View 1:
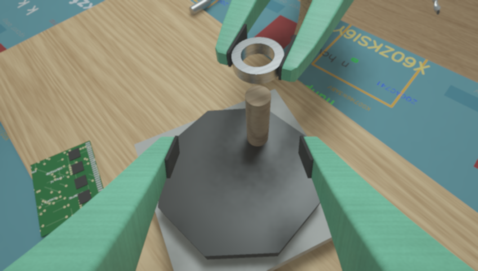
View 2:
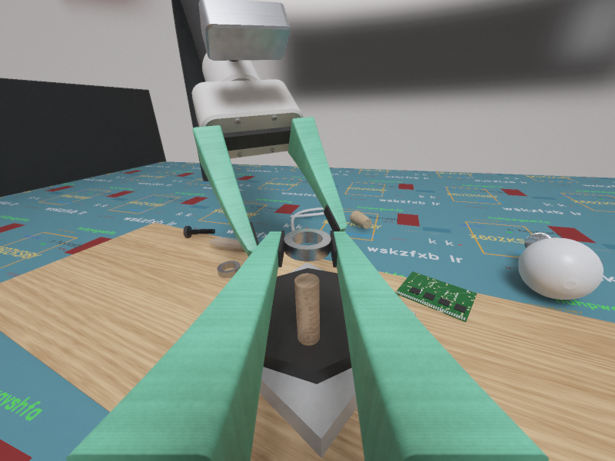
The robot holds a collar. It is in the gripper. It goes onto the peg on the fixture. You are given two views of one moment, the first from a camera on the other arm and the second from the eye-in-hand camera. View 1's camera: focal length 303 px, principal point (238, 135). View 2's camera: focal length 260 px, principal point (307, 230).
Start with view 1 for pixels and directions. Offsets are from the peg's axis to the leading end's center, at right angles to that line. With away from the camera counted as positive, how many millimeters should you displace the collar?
-2.1 mm
